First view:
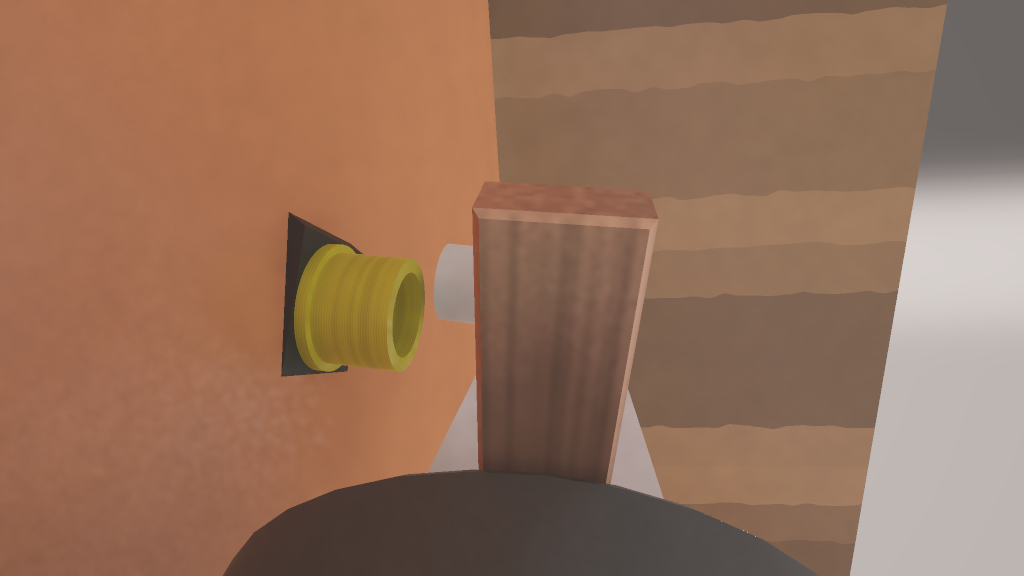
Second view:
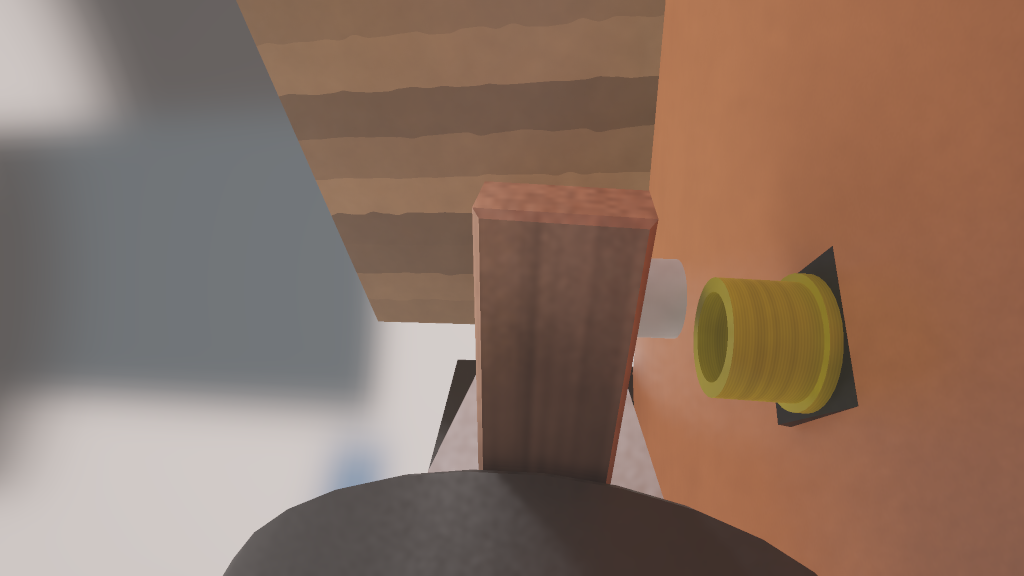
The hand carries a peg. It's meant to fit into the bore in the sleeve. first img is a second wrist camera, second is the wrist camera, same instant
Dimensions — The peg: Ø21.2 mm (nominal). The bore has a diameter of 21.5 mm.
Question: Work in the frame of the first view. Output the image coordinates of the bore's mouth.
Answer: (407, 314)
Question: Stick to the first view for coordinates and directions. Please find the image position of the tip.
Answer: (446, 281)
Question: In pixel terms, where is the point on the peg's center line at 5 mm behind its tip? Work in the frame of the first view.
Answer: (463, 283)
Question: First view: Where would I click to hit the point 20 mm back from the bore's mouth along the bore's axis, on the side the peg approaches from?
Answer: (486, 322)
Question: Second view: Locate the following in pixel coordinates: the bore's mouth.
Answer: (711, 336)
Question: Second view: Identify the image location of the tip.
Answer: (674, 298)
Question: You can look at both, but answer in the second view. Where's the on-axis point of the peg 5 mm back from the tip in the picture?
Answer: (655, 298)
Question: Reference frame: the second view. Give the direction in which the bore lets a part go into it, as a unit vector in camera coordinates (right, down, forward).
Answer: [1.00, 0.06, -0.06]
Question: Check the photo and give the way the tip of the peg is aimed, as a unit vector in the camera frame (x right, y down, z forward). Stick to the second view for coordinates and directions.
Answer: [1.00, 0.03, -0.02]
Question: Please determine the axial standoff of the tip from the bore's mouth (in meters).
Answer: 0.005
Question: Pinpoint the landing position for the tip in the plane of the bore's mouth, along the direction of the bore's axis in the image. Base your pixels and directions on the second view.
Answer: (694, 300)
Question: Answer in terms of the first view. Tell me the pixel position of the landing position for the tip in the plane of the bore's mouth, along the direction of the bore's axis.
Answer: (427, 279)
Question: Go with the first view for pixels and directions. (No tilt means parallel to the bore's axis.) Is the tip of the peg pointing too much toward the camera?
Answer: No
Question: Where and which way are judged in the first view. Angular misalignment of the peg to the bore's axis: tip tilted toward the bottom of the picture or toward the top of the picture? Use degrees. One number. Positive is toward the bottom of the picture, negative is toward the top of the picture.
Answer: -1.4
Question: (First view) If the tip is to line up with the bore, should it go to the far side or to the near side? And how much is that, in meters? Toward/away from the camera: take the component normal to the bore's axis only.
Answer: 0.014 m to the near side
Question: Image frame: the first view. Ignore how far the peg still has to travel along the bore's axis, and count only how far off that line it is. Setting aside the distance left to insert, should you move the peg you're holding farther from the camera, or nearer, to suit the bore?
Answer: Nearer
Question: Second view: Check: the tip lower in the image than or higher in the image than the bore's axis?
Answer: Higher
